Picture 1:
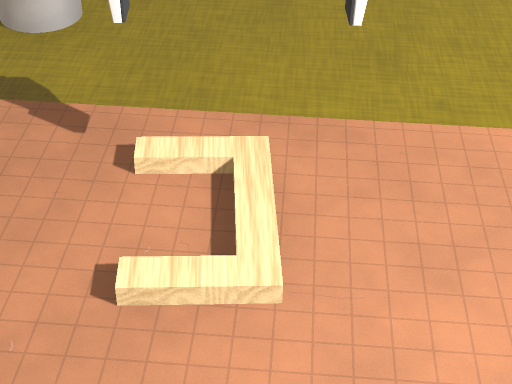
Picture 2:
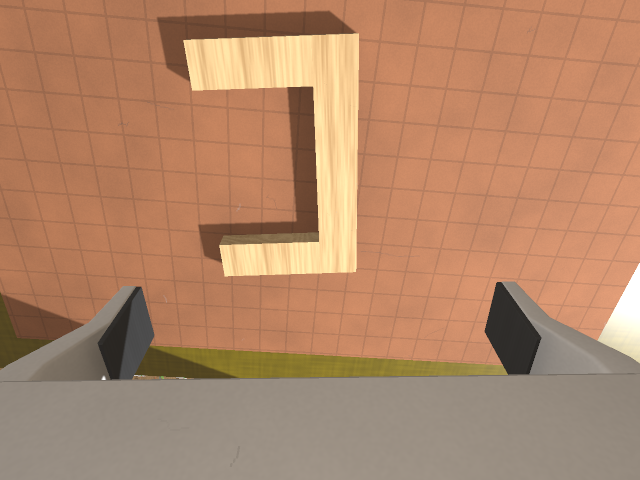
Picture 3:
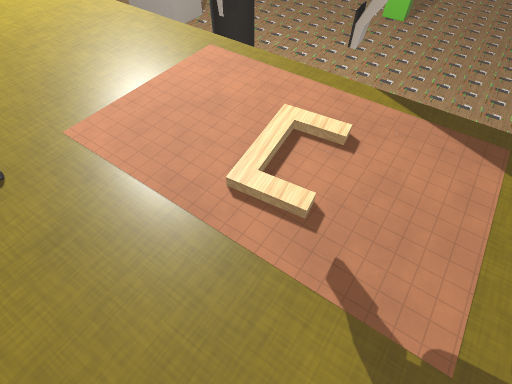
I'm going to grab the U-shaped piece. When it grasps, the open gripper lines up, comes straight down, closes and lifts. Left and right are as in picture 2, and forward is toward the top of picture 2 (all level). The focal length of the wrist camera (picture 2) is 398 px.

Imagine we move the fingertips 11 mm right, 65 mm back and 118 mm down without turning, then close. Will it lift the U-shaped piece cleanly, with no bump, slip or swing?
No

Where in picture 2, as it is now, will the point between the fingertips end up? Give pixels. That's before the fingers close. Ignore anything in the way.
[335, 274]

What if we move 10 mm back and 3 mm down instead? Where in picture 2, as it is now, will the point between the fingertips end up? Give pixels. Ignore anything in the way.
[319, 329]

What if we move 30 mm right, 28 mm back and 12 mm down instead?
[401, 351]

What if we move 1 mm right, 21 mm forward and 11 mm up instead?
[324, 269]

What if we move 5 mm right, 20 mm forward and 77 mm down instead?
[328, 164]
